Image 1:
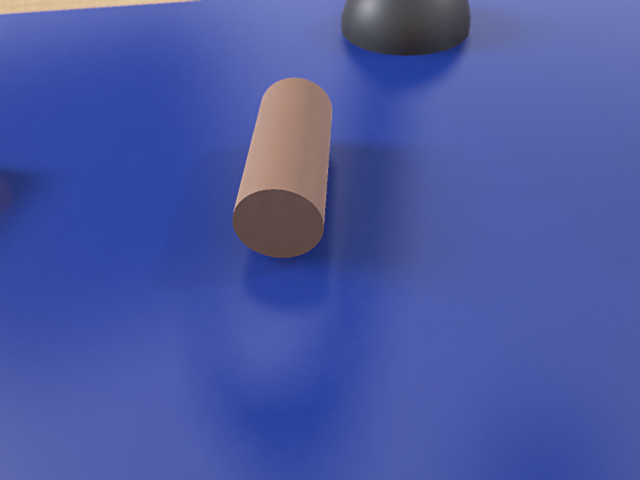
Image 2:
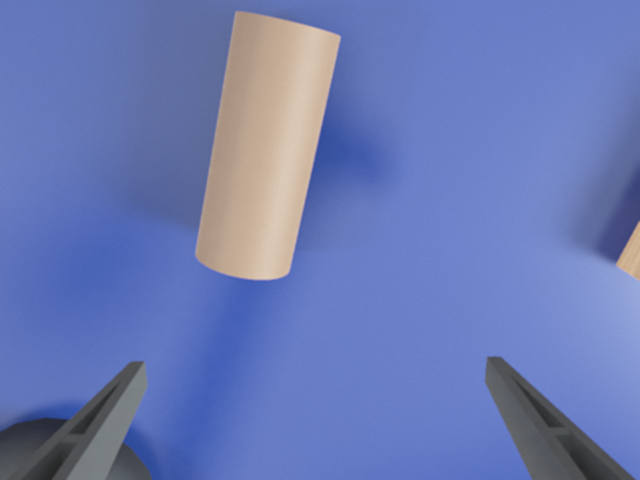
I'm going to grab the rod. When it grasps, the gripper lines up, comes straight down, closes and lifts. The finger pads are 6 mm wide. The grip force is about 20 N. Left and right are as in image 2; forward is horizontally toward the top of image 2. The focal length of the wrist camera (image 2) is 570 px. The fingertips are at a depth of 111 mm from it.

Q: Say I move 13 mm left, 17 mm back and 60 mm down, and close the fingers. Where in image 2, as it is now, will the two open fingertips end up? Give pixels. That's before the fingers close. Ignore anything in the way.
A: (163, 322) and (381, 319)

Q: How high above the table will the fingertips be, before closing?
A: 28 mm

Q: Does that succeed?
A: No
